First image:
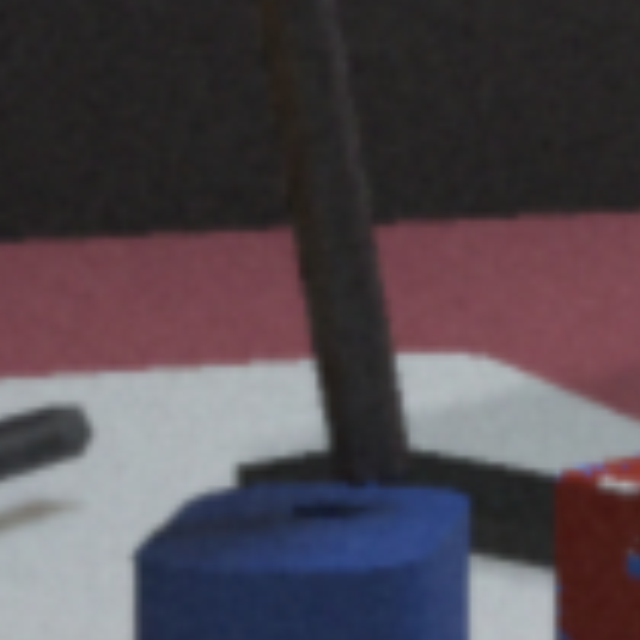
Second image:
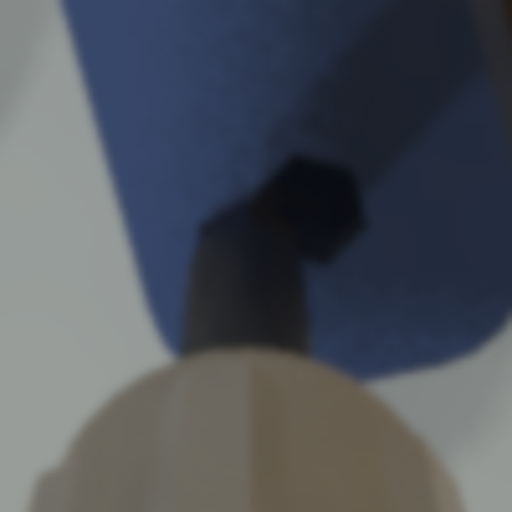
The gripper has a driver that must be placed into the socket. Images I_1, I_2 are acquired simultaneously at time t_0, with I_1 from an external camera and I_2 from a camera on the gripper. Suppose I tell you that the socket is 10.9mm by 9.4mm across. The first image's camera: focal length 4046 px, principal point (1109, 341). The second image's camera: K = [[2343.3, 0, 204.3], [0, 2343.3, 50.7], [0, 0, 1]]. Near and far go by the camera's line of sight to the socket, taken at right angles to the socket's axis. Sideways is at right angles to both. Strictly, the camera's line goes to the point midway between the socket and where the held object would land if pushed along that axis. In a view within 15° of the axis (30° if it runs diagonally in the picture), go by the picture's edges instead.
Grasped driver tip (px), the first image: (374, 479)
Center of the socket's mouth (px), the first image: (326, 510)
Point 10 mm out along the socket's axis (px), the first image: (325, 432)
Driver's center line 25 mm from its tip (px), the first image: (342, 284)
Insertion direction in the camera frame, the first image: [-0.02, 0.99, 0.15]
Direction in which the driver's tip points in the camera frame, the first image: [0.14, 0.98, 0.15]
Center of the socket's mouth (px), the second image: (310, 210)
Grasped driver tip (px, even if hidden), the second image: (246, 251)
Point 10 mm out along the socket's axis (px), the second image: (296, 239)
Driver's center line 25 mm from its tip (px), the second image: (245, 327)
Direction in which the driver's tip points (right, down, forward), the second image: [0.02, -0.15, 0.99]
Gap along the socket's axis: 4 mm
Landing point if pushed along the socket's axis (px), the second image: (252, 240)
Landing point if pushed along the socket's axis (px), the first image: (375, 509)
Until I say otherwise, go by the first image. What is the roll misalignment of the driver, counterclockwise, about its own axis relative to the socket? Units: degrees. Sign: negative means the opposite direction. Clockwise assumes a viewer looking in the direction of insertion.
-16
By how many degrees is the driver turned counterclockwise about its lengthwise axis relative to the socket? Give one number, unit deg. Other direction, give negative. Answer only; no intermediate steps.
-16
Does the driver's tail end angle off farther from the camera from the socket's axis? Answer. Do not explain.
Yes
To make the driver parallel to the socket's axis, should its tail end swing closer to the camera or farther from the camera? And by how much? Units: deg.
2° closer
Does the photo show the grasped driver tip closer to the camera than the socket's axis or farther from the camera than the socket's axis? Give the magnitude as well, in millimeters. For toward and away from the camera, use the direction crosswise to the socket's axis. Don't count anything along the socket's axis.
0 mm
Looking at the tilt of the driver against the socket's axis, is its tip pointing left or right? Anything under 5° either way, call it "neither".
Right
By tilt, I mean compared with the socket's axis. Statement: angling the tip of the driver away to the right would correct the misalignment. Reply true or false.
false
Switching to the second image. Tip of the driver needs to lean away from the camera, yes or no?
No
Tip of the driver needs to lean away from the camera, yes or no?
No
